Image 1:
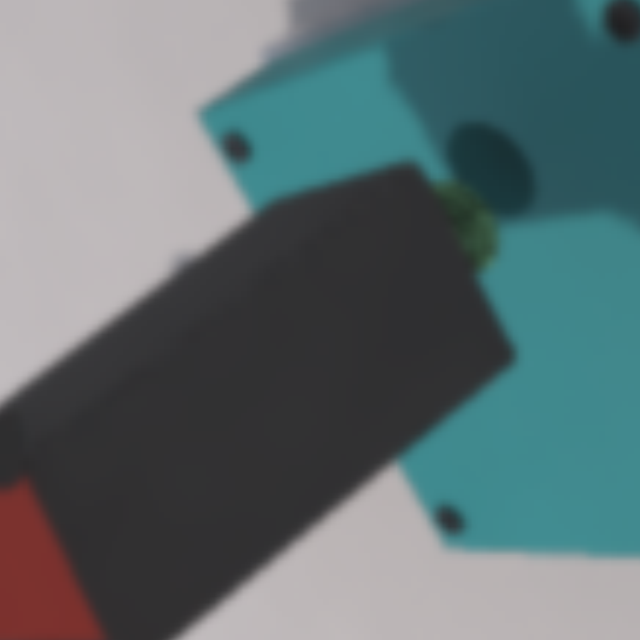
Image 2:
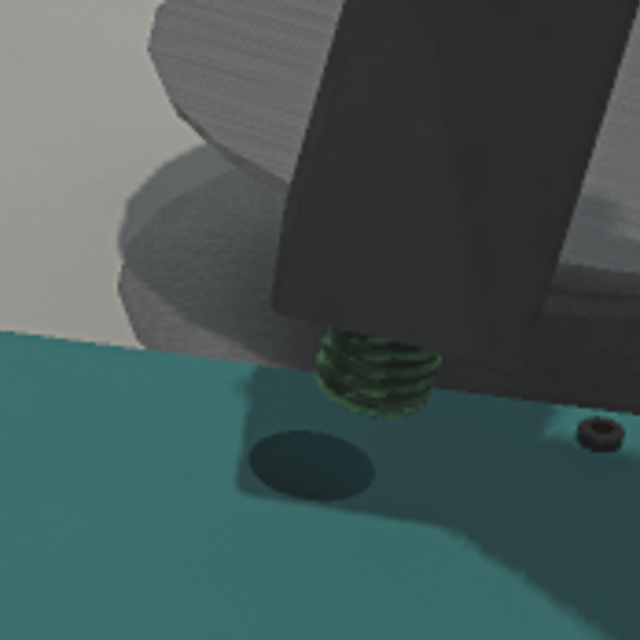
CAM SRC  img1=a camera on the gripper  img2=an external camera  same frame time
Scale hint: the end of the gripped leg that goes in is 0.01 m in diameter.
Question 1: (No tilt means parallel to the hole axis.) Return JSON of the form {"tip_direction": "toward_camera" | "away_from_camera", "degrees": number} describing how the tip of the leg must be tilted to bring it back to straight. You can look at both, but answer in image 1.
{"tip_direction": "toward_camera", "degrees": 6}
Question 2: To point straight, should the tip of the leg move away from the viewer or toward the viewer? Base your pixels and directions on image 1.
toward
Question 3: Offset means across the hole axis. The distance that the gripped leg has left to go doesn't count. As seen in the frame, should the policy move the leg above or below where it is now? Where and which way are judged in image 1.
Above
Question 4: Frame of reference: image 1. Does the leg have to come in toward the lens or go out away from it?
out
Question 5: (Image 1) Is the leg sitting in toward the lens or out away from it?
in
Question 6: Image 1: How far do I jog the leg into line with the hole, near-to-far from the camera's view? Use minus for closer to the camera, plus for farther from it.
+3.0 mm
